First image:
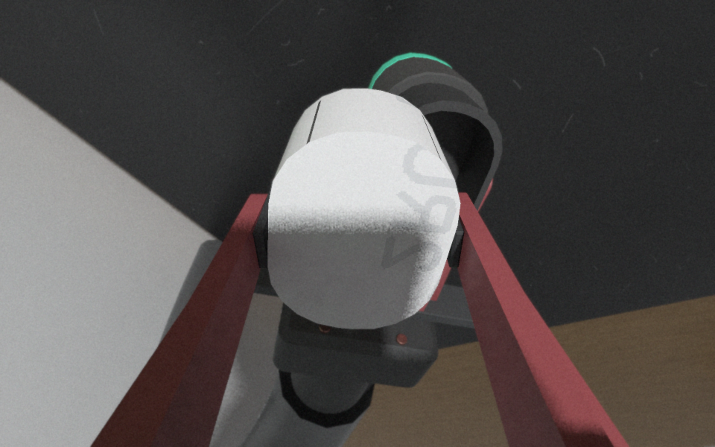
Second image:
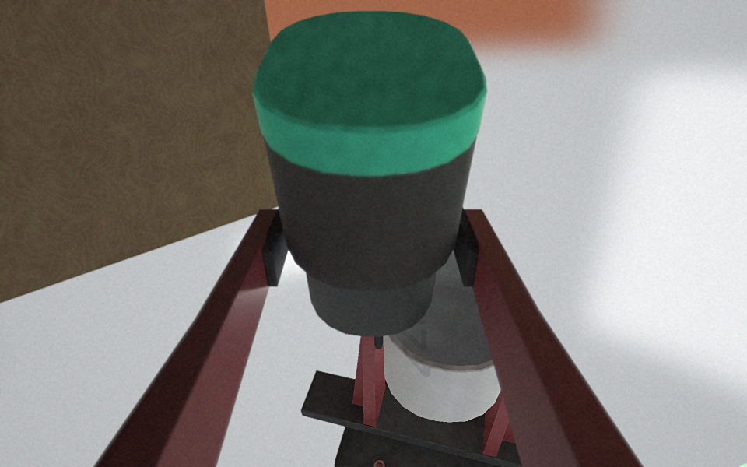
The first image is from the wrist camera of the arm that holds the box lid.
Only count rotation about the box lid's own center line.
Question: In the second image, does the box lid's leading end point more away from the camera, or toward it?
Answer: Toward
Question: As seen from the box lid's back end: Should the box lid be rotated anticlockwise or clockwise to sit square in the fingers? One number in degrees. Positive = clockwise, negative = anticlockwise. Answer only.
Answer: -8
